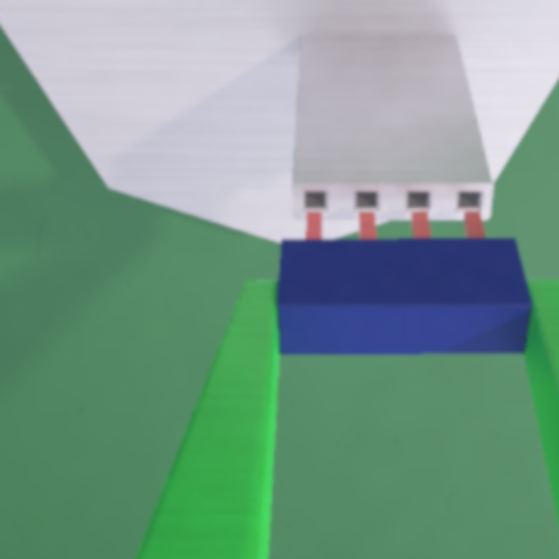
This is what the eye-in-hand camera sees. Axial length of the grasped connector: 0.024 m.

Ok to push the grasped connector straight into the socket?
Yes. It's lined up and straight, so guide it straight in.
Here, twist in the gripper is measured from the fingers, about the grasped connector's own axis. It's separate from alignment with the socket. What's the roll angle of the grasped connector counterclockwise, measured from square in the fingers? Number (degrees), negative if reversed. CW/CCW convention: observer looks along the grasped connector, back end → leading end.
0
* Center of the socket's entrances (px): x=391, y=201
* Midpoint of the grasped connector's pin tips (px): x=393, y=217
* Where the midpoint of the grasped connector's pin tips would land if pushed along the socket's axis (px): x=391, y=203
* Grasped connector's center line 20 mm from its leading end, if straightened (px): x=401, y=308
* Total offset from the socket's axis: 0.4 mm
